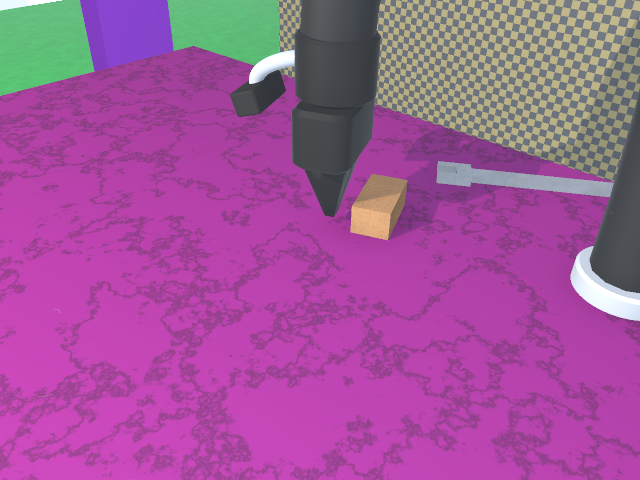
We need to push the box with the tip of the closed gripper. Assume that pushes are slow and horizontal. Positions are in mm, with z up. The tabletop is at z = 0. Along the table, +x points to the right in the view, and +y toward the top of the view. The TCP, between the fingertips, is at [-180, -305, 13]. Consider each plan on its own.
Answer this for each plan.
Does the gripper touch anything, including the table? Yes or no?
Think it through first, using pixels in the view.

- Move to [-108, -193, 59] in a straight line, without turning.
Path of the gripper's tip: [331, 213] to [393, 130]
Height above the table: 13 mm to 59 mm
Nothing is in the way.
Answer: No

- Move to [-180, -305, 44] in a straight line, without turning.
Path of the gripper's tip: [331, 213] to [332, 188]
Height above the table: 13 mm to 44 mm
Nothing is in the way.
Answer: No

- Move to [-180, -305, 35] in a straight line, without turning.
Path of the gripper's tip: [331, 213] to [332, 195]
Height above the table: 13 mm to 35 mm
Nothing is in the way.
Answer: No
